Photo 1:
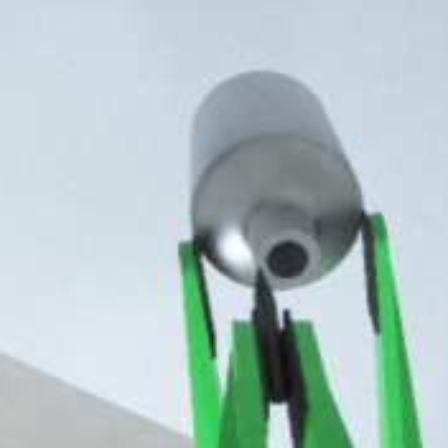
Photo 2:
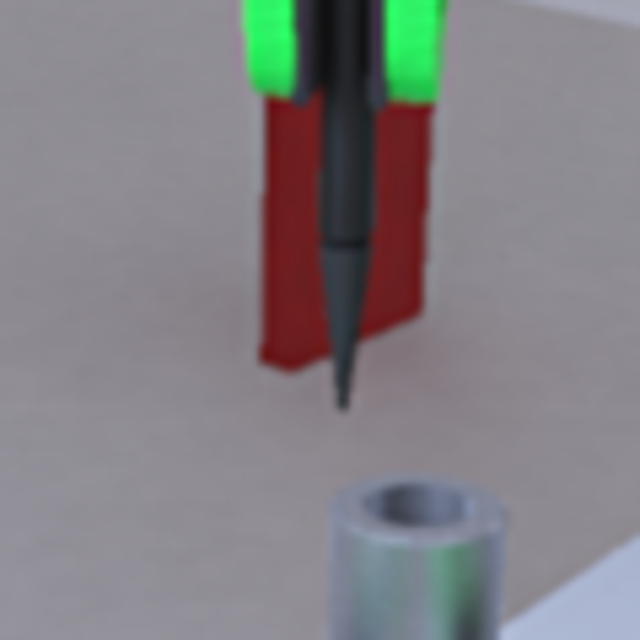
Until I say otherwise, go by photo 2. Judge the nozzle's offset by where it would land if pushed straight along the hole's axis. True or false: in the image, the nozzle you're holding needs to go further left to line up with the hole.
False

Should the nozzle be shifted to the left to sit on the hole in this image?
No

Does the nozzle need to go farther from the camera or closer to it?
Closer to the camera, by 2.9 mm.
